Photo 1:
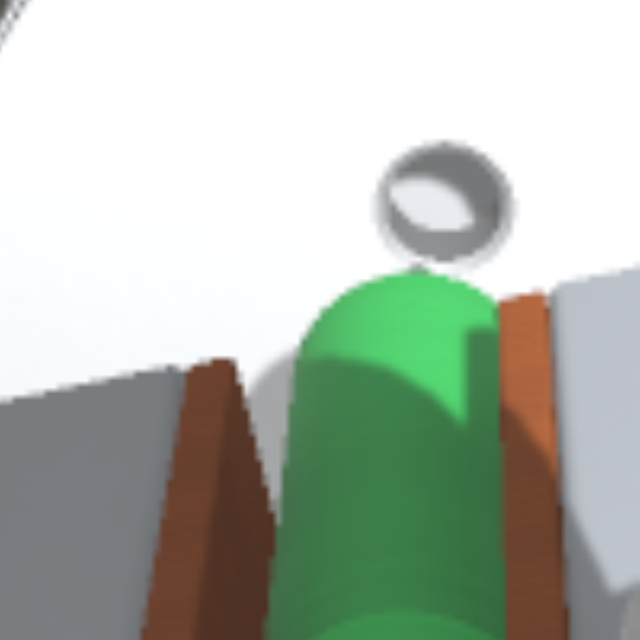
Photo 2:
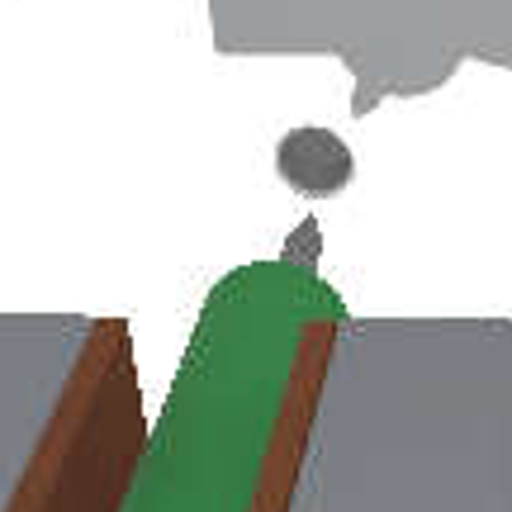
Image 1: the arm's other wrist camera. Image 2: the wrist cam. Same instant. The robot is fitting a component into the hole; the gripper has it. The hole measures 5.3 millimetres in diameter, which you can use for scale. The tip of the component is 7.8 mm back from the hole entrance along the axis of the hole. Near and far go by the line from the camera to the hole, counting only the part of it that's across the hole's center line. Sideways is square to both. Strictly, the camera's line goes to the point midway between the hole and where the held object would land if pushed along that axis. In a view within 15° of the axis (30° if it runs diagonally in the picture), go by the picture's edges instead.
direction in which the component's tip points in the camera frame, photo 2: [0.03, -0.58, 0.81]
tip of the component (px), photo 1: (417, 268)
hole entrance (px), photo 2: (314, 163)
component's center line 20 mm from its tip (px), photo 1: (413, 433)
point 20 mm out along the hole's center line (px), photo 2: (266, 302)
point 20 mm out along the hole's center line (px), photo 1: (443, 360)
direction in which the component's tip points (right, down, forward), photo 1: [-0.01, -0.30, 0.95]
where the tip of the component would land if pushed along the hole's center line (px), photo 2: (329, 164)
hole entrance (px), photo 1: (444, 209)
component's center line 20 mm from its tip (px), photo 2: (263, 369)
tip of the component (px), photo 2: (313, 214)
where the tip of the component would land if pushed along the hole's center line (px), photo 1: (419, 212)
